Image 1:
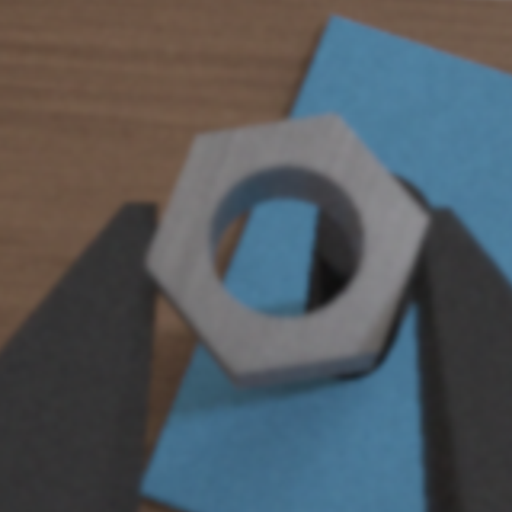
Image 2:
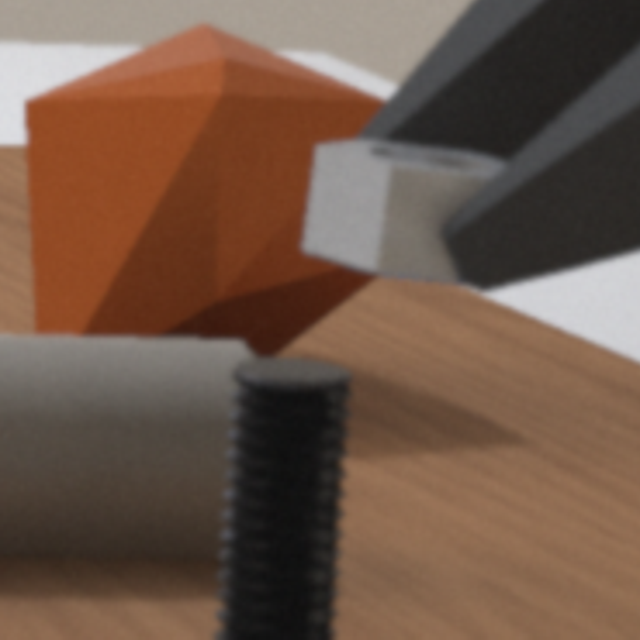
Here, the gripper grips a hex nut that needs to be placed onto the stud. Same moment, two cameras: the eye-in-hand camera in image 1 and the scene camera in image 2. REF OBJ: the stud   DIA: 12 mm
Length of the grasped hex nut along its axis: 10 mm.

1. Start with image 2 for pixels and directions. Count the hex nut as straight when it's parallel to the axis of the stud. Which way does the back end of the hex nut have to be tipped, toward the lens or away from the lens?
Toward the lens

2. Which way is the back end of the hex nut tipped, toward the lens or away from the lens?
Away from the lens

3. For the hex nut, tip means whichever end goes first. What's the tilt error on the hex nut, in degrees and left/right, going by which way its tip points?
4.0° left

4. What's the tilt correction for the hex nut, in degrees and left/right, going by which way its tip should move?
4.0° right

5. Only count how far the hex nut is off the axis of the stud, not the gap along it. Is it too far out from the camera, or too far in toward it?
Too far in toward the camera, 3.8 mm.

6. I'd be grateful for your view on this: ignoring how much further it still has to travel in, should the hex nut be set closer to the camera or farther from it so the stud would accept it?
farther

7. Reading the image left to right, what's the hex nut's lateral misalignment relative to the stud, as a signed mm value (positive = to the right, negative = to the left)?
+11.1 mm
